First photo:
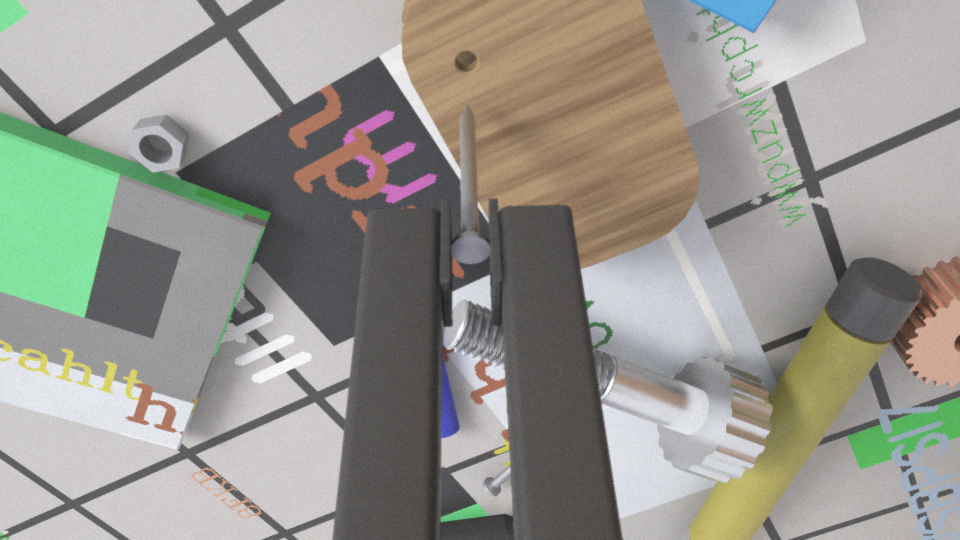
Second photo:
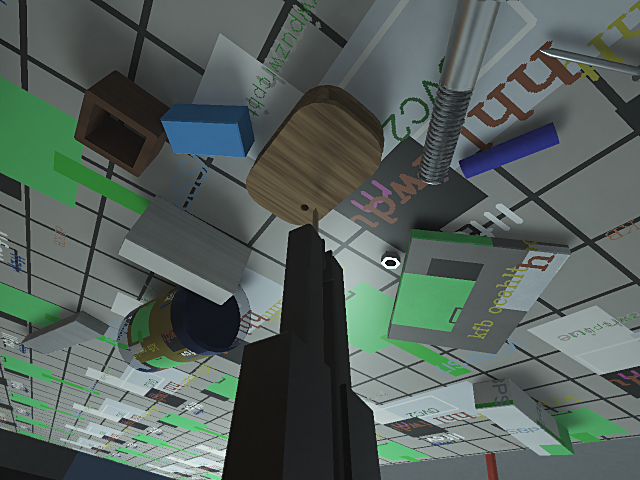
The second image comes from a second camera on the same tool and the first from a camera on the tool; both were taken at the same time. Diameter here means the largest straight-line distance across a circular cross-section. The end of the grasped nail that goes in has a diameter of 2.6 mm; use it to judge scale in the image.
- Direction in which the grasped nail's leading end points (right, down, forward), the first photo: [-0.03, -0.74, 0.67]

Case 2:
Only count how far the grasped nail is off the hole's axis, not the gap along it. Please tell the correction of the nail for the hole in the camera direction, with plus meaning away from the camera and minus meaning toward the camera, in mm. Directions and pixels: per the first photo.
-7 mm

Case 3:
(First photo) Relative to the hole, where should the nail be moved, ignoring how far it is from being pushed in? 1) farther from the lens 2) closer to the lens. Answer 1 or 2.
2
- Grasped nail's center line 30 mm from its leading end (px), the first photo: [470, 226]
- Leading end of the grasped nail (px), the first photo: [467, 105]
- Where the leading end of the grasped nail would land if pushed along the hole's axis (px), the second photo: [316, 204]
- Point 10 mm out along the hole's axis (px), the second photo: [300, 221]

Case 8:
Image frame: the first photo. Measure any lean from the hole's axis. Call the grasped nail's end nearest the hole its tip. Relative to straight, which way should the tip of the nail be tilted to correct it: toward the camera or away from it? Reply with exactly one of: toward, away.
away

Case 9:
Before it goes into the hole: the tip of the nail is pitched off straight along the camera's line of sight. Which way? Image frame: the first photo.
Toward the lens
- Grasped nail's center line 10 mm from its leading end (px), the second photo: [315, 221]
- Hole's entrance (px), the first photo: [466, 62]
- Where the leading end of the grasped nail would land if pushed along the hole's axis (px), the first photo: [466, 98]
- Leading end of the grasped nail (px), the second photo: [315, 208]
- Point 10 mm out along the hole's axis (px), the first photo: [467, 85]
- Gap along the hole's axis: 3 mm
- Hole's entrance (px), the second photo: [304, 207]
